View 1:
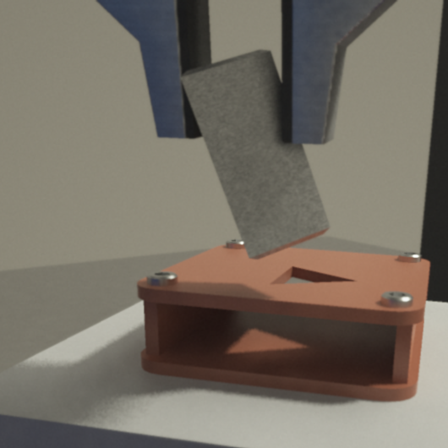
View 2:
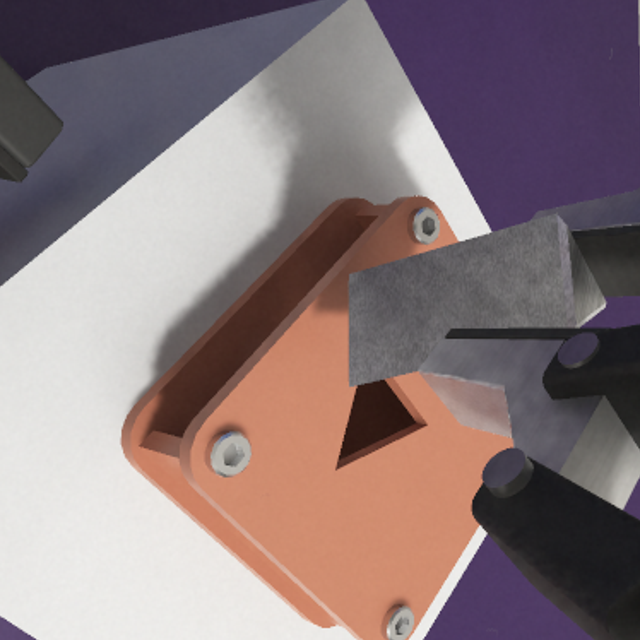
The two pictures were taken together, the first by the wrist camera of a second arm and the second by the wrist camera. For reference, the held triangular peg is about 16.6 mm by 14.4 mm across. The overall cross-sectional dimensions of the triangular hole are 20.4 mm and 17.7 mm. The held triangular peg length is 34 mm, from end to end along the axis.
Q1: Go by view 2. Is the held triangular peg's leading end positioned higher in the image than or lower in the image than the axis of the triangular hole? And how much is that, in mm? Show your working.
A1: Leading end at x=365, y=339, triangular hole at x=378, y=412
Gap along the axis ≈ 9.6 mm
Pushed straight in, it lands at x=322, y=334
Its miss has a component of 68.4 px toward the top of the picture
Scale that way ≈ 6.43 px/mm
Offset = 68.4 / 6.43 = 10.6 mm
=> 10.6 mm higher

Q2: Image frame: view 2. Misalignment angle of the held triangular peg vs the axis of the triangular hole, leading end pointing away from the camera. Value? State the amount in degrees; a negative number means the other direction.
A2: -11

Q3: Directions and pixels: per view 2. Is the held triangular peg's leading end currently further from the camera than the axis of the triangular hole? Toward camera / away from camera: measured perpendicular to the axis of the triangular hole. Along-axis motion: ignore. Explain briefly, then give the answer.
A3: View 2: leading end at x=365, y=339, triangular hole at x=378, y=412
View 1: leading end at x=285, y=246, triangular hole at x=306, y=276
Let g be the gap along the axis, d the offset away from view 2's camera, and s the offset downward in view 2
s ≈ -10.6 mm
In view 2 it looks -4.0 mm out along the axis: 0.68 g + 0.73 d + 0.04 s = -4.0
In view 1 it looks 5.7 mm out along the axis: 0.98 g + 0.2 d + 0.09 s = 5.7
Solving: g = 9.6 mm, d = -13.9 mm
=> No

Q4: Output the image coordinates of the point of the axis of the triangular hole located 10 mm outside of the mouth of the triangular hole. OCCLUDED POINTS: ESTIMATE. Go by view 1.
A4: x=308, y=232

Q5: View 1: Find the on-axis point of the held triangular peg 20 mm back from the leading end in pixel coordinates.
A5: x=249, y=144

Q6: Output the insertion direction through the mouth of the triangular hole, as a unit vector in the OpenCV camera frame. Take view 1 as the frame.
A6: [-0.04, 0.95, 0.30]

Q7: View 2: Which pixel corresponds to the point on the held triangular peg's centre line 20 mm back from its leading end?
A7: x=487, y=308

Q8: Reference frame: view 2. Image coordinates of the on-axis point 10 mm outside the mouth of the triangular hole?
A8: x=422, y=421

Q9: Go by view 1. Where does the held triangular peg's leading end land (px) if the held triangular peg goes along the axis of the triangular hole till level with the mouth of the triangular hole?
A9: x=284, y=294

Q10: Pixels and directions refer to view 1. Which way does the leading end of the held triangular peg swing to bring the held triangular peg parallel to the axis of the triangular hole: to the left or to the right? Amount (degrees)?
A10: 21° left

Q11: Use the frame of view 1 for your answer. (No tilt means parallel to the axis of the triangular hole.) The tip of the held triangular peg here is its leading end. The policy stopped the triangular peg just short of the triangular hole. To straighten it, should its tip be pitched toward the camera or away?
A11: Its tip should be pitched away from the camera.
